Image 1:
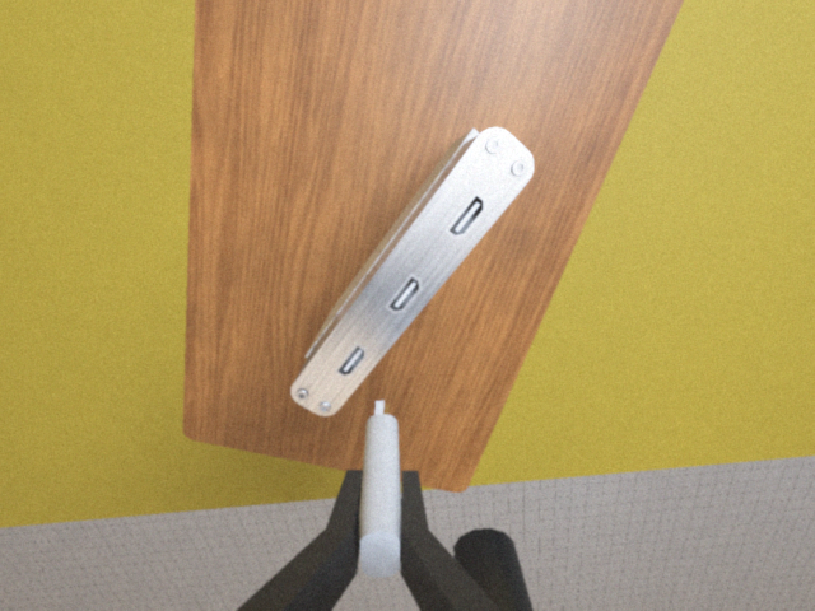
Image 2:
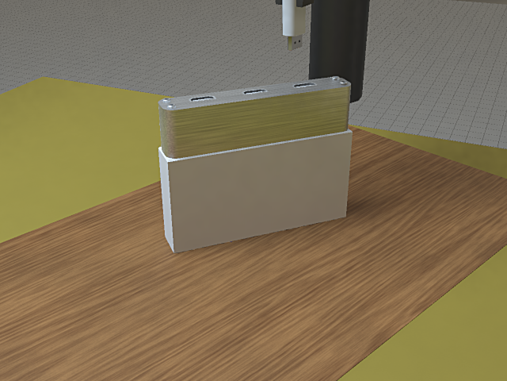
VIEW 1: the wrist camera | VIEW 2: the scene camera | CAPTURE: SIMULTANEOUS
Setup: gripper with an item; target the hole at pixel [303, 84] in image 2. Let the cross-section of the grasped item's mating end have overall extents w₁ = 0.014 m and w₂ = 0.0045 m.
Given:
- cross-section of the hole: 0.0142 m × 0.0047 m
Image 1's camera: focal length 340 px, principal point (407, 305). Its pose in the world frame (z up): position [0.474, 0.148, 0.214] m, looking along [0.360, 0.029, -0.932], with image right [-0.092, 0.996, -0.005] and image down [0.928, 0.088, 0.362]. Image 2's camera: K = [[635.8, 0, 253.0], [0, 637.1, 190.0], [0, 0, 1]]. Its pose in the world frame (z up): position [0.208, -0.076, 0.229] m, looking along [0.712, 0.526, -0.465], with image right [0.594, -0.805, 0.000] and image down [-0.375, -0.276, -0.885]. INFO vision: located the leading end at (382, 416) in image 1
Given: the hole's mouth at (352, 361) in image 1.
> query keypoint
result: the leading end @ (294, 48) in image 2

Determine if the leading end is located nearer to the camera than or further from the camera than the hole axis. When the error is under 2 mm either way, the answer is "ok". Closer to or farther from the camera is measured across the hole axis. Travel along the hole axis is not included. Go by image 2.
Further

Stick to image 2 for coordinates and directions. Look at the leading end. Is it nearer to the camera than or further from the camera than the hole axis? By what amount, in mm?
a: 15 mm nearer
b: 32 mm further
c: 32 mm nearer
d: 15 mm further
d

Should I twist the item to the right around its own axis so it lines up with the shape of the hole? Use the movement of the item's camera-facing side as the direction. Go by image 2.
No

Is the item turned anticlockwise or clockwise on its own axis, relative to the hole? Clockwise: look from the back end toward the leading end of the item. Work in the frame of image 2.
Anticlockwise

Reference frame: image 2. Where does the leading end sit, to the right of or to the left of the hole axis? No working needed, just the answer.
Left

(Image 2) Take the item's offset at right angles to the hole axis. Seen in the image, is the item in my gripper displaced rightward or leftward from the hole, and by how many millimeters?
Leftward, 7 mm

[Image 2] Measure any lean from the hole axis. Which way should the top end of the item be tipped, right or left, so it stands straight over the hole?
It should be tipped right.

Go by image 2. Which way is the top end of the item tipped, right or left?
It's tipped left.

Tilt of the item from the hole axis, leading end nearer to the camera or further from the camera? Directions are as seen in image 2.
Nearer

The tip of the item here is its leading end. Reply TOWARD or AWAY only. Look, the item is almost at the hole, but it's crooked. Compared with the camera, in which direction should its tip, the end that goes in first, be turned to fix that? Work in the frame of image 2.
AWAY
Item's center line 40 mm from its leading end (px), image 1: (380, 533)
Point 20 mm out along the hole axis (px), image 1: (343, 392)
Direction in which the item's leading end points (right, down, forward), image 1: [-0.05, -0.41, 0.91]
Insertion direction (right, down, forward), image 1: [0.00, -0.36, 0.93]
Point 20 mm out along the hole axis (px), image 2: (305, 54)
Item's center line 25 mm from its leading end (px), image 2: (294, 8)
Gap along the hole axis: 20 mm
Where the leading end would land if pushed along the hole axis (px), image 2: (293, 77)
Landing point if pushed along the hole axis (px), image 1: (386, 383)
